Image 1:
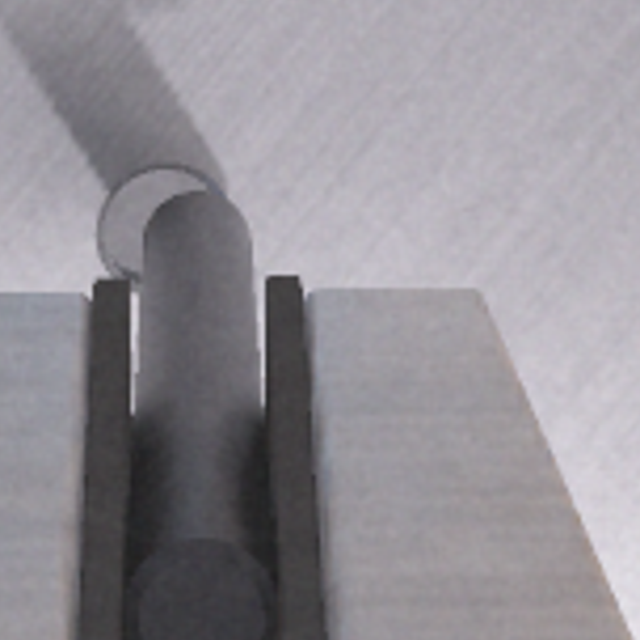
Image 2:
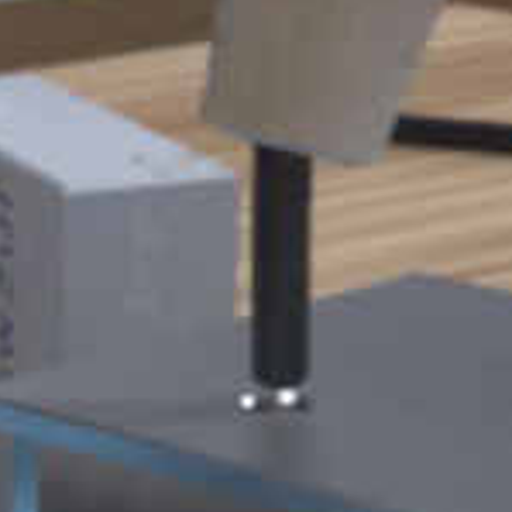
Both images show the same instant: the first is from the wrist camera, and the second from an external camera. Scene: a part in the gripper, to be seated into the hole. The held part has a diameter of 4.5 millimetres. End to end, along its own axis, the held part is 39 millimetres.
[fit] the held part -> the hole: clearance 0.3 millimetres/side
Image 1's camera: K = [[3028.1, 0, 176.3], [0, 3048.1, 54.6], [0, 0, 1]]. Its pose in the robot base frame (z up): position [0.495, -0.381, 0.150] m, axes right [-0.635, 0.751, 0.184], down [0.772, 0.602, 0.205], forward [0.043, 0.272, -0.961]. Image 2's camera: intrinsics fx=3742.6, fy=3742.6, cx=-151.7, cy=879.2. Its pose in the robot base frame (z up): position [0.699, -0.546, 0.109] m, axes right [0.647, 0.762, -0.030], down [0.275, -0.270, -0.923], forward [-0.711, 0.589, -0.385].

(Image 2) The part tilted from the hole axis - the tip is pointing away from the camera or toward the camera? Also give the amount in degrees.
Away, 11°
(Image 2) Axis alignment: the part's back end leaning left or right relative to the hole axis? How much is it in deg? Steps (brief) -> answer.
Tip at [279, 379]
10 mm back along its center line: [281, 258]
If it were straight, that would be at [281, 250]
The difference has a component of 0.5 px left
At about 13.36 px/mm, that's 0.5 / 13.36 = 0.0 mm
Its back end leans asin(0.0 / 10) = 0° that way
=> 0°
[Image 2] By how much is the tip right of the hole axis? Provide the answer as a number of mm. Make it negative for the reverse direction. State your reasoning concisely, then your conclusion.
Tip at [279, 379], hole at [278, 403]
Gap along the axis ≈ 1.6 mm
Pushed straight in, it lands at [279, 400]
Its miss has a component of 1.0 px right
Scale that way ≈ 13.13 px/mm
Offset = 1.0 / 13.13 = 0.1 mm
=> 0.1
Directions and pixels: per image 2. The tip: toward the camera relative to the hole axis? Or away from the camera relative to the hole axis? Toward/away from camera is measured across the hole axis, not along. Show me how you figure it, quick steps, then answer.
Image 2: tip at [279, 379], hole at [278, 403]
Image 1: tip at [197, 241], hole at [165, 231]
Let g be the gap along the axis, d the offset away from image 2's camera, and s the offset to the right in image 2
s ≈ 0.1 mm
In image 2 it looks 1.8 mm out along the axis: 0.96 g + 0.27 d = 1.8
In image 1 it looks 0.9 mm across the axis (right is positive): 0.87 d - 0.5 s = 0.9
Solving: g = 1.6 mm, d = 1.1 mm
=> Away
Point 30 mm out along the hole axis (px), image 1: [334, 479]
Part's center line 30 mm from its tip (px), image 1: [200, 506]
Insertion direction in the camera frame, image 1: [-0.18, -0.21, 0.96]
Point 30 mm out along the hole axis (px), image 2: [284, 6]
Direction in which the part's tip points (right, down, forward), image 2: [0.05, 0.83, 0.55]
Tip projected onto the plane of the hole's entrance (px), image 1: [189, 230]
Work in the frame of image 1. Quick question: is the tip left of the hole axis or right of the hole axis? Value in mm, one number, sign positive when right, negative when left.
1.0
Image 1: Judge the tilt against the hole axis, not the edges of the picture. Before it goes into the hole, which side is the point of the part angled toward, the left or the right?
It's angled toward the right.
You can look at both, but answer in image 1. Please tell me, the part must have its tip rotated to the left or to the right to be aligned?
To the left.
